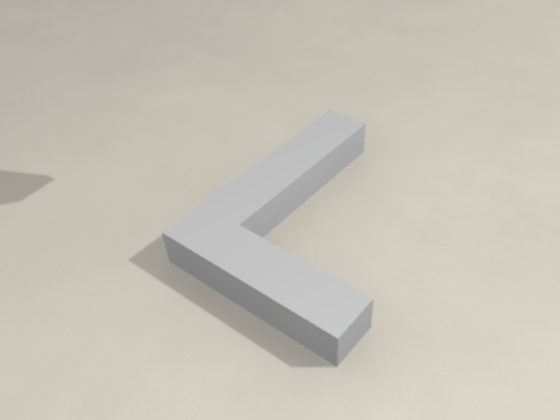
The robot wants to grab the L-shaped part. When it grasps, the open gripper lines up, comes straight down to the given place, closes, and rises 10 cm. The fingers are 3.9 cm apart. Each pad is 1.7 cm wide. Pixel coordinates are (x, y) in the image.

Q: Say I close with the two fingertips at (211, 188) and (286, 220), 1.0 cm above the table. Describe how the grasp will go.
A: It's held firmly, and lifts cleanly.
